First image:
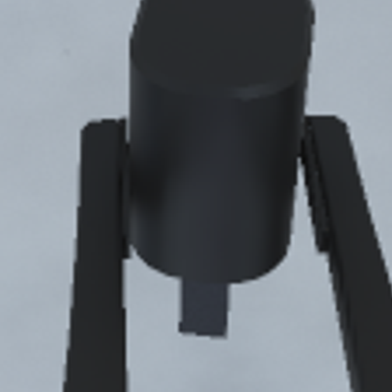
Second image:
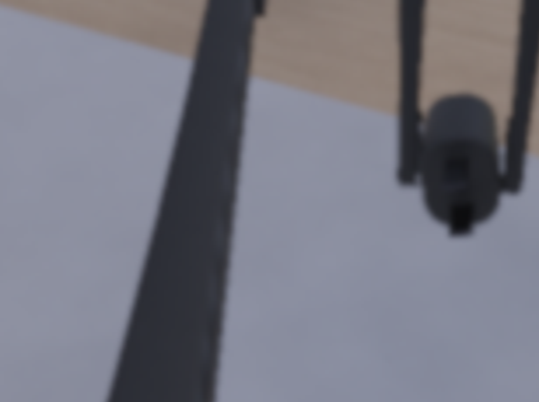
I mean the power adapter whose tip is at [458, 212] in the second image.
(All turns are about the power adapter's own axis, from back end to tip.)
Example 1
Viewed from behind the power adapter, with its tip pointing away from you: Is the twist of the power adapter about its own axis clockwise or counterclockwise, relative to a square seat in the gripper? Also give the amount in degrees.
clockwise, 11°

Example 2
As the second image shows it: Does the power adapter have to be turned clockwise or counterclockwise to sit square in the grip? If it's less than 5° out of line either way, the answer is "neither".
clockwise

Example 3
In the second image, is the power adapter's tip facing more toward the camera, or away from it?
toward

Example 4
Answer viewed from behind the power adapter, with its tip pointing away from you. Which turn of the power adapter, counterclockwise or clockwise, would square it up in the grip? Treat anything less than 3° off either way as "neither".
counterclockwise
